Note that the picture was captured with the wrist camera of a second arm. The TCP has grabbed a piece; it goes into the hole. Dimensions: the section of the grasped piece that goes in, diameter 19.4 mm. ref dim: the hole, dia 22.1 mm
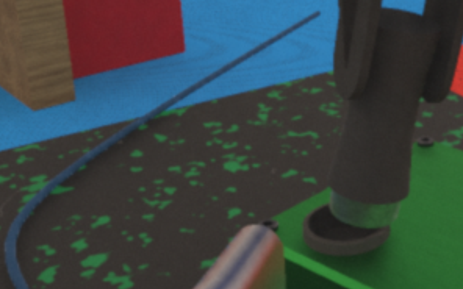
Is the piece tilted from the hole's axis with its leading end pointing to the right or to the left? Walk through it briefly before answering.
Leading end at [363, 211]
50 mm back along its center line: [395, 43]
If it were straight, that would be at [359, 43]
The difference has a component of 36.2 px to the right
At about 3.83 px/mm, that's 36.2 / 3.83 = 9.5 mm
Its top leans asin(9.5 / 50) = 11° that way, so its leading end points to the left
Answer: Left

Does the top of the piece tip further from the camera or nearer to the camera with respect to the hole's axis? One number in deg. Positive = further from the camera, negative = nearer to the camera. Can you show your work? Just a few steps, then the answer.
If it were straight, the piece would be seen about 60° from end-on
It's seen about 63° from end-on
Its top leans 63 - 60 = 3° further from the camera, so its leading end points nearer to the camera
Answer: 3

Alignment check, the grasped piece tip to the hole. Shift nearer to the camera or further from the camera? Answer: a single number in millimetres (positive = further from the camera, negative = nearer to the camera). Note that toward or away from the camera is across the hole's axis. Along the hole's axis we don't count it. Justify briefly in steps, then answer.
Leading end at [363, 211], hole at [346, 220]
Gap along the axis ≈ 6.3 mm
Pushed straight in, it lands at [363, 231]
Its miss has a component of 12.0 px nearer to the camera
Scale that way ≈ 1.82 px/mm
Offset = 12.0 / 1.82 = 6.6 mm
Answer: 6.6

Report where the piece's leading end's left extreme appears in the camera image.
[330, 207]

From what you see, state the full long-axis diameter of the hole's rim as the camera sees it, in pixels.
78

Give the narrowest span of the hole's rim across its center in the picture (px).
39

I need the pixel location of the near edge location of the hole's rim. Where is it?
[347, 240]

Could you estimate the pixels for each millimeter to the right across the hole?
3.5

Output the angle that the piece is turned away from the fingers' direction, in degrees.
0

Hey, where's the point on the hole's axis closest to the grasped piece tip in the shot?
[346, 201]

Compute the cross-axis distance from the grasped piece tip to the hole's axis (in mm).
8.1
